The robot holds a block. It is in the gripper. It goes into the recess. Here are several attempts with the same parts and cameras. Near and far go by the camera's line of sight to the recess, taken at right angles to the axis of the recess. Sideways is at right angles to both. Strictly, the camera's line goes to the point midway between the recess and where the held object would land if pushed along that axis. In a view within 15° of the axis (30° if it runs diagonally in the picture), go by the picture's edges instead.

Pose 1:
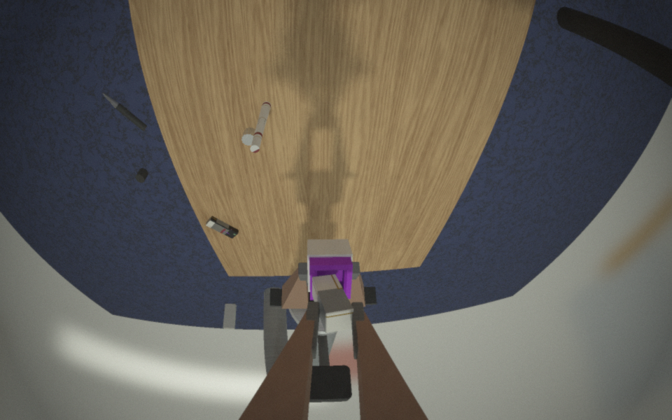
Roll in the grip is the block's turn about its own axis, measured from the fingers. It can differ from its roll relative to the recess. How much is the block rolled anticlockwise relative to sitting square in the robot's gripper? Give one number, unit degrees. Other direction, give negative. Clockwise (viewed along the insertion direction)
-1

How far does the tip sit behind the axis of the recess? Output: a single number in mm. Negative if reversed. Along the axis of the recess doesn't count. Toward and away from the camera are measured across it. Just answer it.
-0.6

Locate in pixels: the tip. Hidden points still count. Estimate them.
[323, 284]

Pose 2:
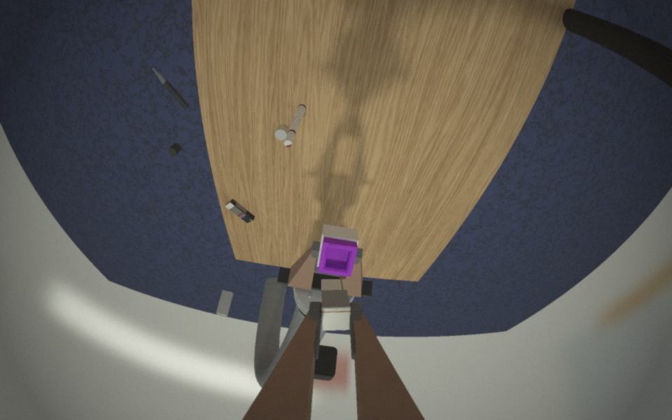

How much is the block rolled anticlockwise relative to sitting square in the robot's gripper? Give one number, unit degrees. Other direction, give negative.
0

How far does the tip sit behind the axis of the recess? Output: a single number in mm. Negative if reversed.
-0.5

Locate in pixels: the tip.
[333, 289]

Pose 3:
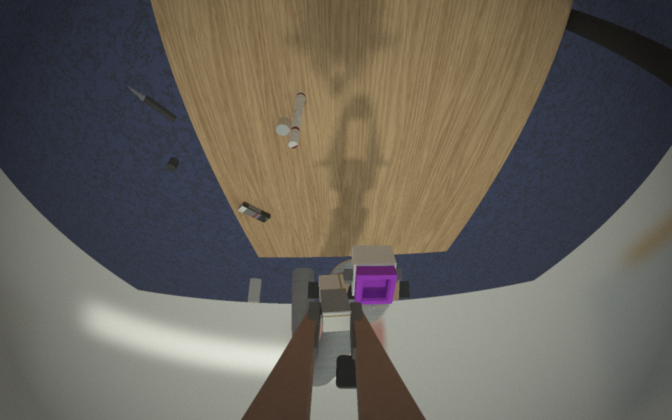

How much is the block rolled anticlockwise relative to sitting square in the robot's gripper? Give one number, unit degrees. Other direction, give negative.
0

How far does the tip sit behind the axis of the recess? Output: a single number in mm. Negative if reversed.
-15.2

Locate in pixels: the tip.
[330, 284]

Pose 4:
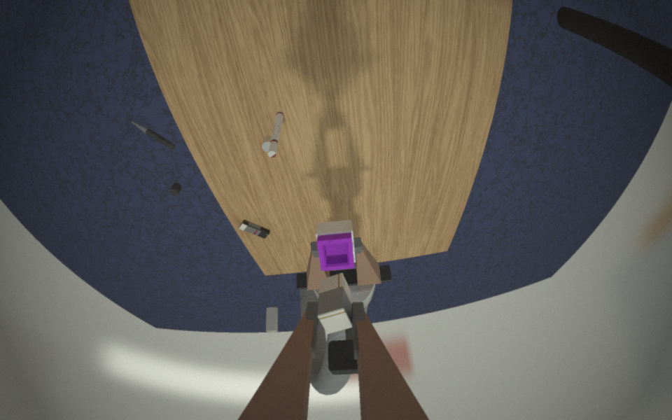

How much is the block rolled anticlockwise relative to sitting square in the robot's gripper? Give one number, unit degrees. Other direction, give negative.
+22

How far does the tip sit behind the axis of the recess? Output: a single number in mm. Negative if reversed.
-1.0

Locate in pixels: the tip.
[335, 284]

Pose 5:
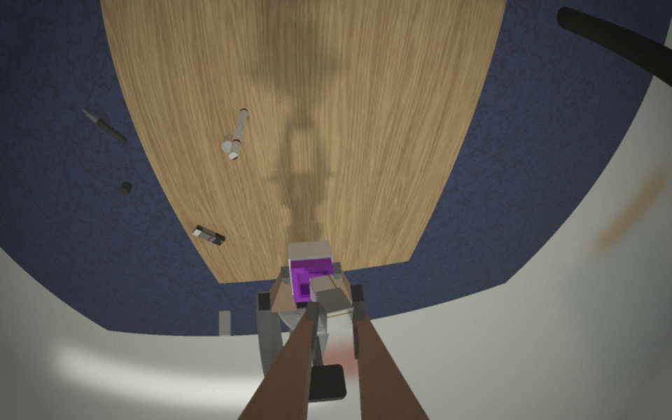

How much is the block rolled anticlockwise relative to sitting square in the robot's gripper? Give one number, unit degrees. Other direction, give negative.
0

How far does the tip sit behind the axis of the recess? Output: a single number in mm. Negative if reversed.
-2.1

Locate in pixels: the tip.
[320, 285]

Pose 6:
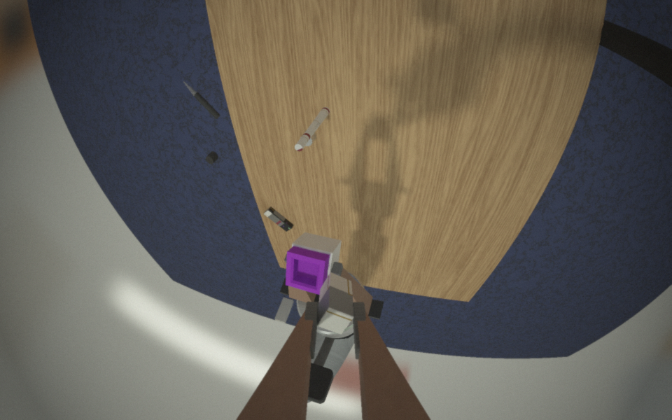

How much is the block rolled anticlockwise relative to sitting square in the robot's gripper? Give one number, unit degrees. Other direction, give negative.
-26

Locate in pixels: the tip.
[335, 284]
